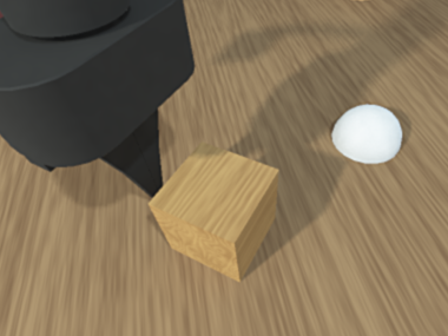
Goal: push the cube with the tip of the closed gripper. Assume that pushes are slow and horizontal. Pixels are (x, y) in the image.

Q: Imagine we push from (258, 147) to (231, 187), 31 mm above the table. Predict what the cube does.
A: It slides along with almost no turn.
